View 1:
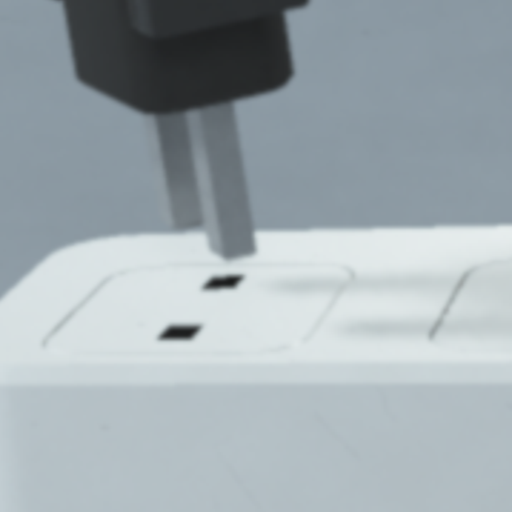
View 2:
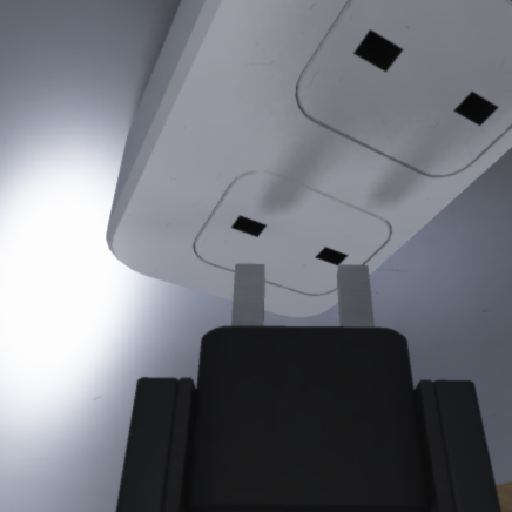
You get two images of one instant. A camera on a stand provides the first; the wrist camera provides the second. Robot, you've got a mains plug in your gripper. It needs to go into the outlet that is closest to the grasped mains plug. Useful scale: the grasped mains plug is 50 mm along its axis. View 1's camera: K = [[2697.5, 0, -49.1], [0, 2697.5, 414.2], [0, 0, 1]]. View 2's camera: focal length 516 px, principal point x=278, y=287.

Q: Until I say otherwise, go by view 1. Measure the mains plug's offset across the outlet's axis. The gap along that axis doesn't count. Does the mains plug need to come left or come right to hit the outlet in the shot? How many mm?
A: Left, 1.3 mm

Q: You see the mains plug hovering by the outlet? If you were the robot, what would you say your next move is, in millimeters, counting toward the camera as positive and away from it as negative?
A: -1.3 mm

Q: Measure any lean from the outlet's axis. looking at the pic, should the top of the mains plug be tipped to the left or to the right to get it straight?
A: right
